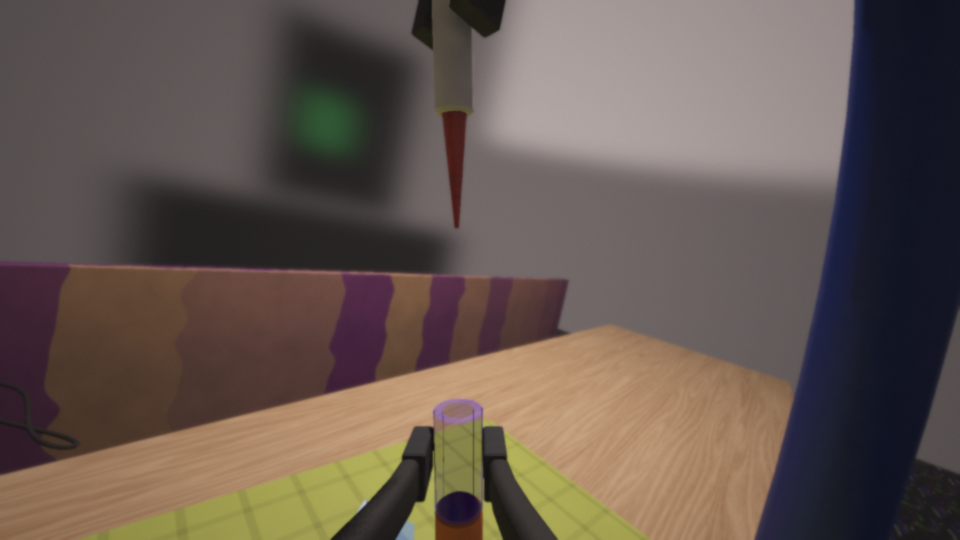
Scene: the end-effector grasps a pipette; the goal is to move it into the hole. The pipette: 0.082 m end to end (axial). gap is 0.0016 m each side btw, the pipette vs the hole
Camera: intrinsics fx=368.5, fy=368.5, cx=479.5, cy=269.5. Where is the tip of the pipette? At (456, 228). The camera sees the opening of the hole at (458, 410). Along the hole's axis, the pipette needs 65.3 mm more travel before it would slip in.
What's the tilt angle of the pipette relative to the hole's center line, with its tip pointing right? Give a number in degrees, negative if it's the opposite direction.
1

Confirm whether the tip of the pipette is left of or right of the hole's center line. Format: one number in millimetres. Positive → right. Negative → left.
0

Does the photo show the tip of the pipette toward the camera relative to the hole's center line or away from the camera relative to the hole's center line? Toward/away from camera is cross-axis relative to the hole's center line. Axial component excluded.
Toward

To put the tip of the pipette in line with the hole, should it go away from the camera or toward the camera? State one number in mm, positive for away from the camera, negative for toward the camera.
2

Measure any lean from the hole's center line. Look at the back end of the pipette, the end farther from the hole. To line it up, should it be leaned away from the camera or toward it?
Away
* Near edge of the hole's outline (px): (458, 418)
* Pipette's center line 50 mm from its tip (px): (453, 68)
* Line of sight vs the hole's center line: 63°
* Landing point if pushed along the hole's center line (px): (458, 412)
